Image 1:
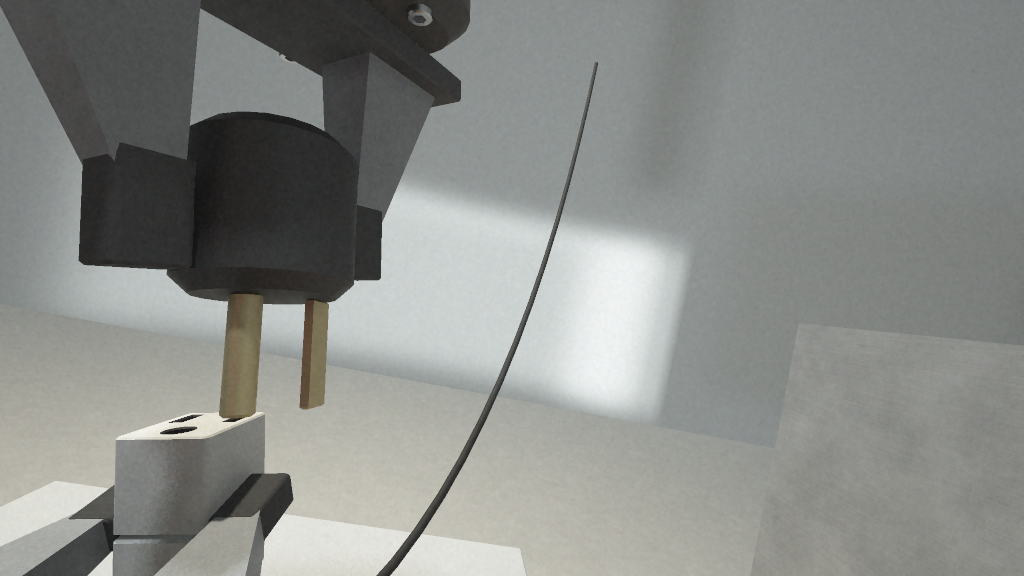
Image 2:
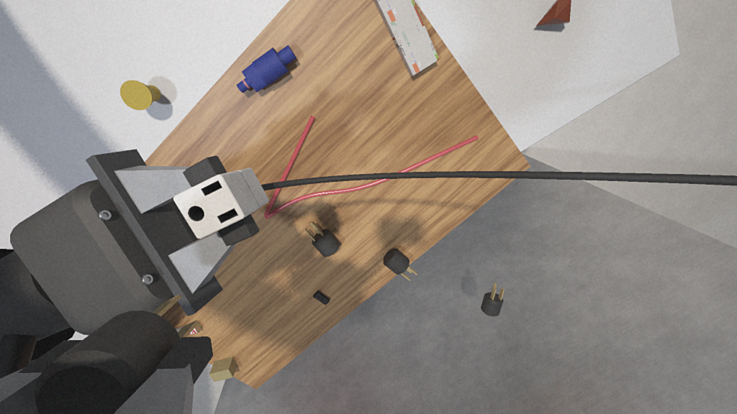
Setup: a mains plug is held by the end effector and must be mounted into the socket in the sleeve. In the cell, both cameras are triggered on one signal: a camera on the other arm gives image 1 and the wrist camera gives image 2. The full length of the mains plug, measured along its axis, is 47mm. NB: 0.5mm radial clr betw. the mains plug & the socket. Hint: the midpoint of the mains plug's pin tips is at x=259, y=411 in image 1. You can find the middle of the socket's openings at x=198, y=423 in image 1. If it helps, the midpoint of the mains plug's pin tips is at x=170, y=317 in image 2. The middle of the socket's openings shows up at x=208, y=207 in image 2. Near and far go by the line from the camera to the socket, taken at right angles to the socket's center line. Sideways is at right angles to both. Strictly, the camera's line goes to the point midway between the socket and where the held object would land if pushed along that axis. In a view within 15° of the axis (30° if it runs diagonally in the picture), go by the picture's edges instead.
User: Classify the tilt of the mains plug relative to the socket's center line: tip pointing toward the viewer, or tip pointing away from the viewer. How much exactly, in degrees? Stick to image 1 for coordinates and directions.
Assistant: Toward, 5°
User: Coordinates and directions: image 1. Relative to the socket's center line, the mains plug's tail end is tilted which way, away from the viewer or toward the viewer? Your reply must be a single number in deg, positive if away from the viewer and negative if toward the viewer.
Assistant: +5
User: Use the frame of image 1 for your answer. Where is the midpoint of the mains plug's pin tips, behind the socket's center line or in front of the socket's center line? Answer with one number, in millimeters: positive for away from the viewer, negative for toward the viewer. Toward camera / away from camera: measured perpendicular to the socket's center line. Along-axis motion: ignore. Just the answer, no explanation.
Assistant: -44.9
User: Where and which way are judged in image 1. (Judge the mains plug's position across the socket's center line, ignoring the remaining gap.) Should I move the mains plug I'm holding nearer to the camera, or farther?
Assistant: I should move it farther.
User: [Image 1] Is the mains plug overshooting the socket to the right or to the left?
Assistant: right
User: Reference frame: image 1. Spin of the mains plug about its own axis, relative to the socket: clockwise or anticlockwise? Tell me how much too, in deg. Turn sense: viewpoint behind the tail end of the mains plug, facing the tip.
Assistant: 0°
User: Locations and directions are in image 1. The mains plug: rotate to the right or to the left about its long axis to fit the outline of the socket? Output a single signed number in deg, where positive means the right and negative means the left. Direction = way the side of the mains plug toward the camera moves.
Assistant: 0
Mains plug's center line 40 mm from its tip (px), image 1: x=275, y=179
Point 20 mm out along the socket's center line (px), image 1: x=199, y=338
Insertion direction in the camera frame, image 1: [0.02, 1.00, -0.04]
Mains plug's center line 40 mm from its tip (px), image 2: x=102, y=386
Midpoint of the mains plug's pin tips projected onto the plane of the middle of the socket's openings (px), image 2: x=183, y=305
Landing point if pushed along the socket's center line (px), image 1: x=258, y=471
